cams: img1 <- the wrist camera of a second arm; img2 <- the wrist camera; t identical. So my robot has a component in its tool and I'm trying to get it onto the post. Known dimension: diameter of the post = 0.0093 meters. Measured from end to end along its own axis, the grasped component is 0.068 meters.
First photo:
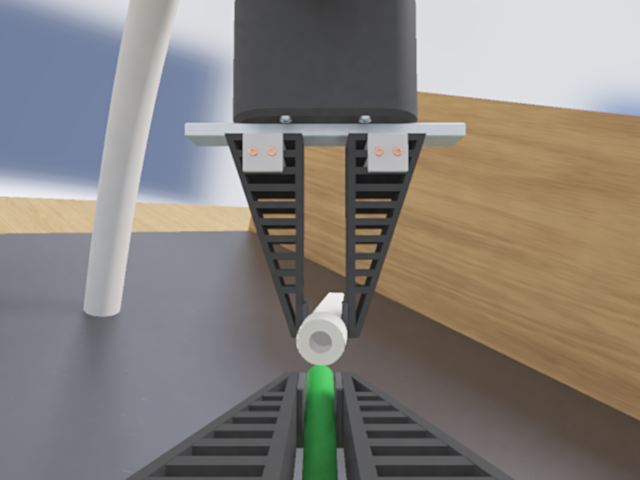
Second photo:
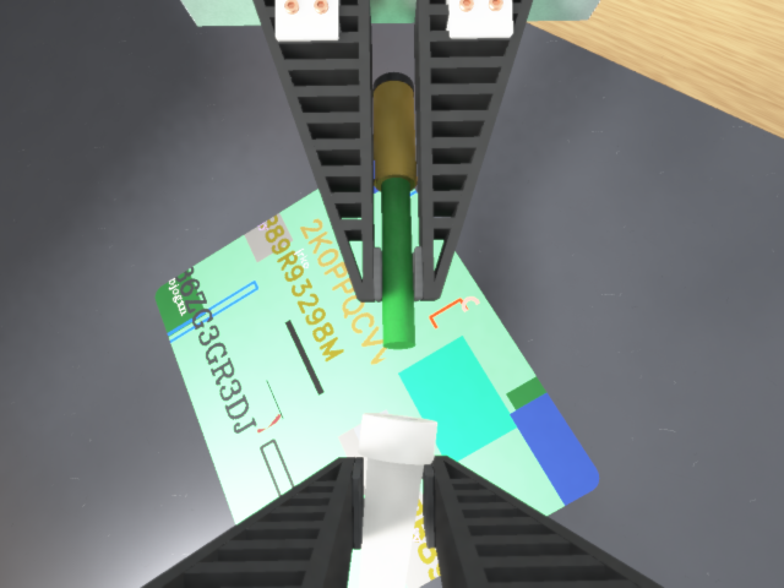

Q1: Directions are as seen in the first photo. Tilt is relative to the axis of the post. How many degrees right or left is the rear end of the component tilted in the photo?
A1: 8° right.
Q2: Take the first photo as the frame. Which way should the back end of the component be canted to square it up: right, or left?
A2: It should be canted left.
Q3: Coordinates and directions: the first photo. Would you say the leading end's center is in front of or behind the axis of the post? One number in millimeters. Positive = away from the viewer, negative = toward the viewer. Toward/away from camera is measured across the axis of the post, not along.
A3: -1.9
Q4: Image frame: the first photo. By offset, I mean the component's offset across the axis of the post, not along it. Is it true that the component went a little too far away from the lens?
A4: No
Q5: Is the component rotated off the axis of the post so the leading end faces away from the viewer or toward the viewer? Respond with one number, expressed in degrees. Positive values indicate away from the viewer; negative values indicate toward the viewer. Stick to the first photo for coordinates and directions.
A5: -10
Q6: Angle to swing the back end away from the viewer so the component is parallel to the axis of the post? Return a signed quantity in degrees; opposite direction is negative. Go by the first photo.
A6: -10
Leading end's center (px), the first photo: (320, 342)
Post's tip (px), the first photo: (319, 376)
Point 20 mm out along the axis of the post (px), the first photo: (319, 346)
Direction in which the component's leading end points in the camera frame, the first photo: [-0.13, 0.11, -0.98]
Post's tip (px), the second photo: (399, 345)
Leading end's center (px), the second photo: (400, 417)
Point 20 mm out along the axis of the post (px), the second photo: (400, 418)
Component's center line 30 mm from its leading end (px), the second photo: (386, 537)
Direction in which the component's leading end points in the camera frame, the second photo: [0.12, -0.98, 0.17]
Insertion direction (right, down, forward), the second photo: [-0.02, -0.94, 0.34]
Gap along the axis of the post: 20.0 mm
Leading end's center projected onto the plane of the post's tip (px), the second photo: (398, 344)
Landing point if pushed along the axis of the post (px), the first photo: (320, 371)
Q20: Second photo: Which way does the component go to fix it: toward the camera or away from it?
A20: Away from the camera, 1.9 mm.
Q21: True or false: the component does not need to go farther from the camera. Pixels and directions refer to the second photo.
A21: False
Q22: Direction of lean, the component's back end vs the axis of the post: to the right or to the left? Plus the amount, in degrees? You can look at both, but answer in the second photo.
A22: Left, 8°
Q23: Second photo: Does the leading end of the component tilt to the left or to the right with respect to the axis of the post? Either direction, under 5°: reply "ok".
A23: Right
